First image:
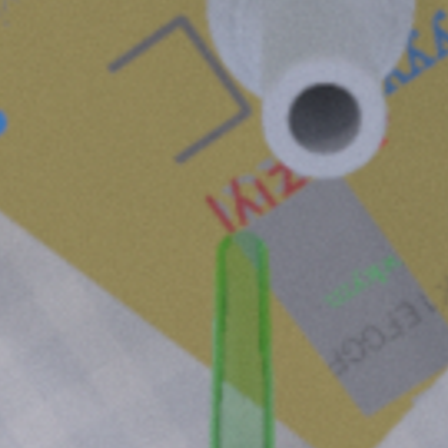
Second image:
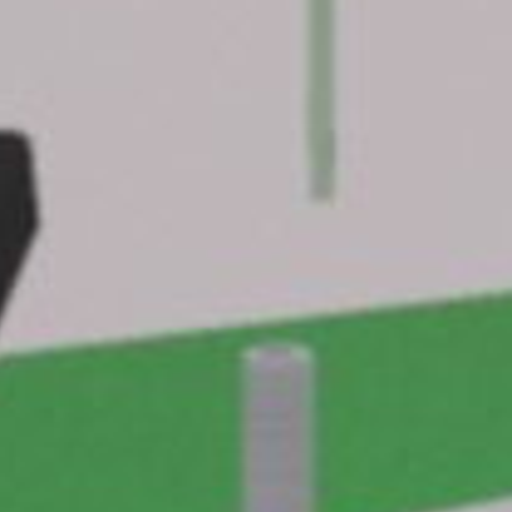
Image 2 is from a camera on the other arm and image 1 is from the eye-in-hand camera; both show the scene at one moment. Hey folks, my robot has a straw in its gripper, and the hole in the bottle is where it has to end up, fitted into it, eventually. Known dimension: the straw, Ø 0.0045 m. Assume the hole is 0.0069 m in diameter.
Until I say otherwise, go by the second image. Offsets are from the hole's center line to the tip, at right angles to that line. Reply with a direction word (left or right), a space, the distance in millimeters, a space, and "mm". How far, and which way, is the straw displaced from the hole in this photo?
right 7.7 mm
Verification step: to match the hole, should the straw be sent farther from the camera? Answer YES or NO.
NO
